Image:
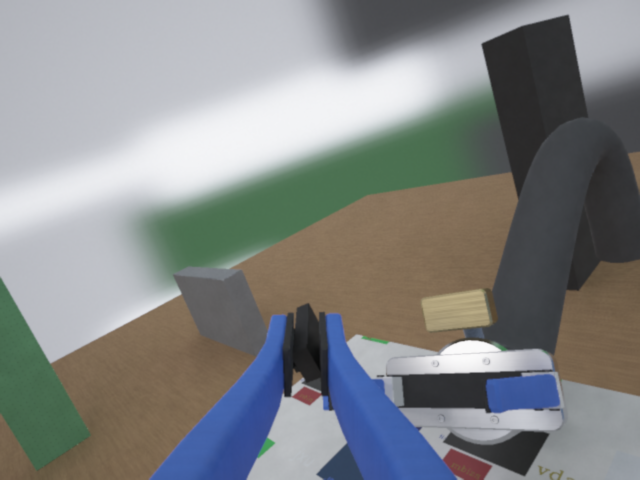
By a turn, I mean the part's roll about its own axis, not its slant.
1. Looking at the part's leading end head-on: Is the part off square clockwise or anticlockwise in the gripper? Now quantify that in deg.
clockwise, 23.9°
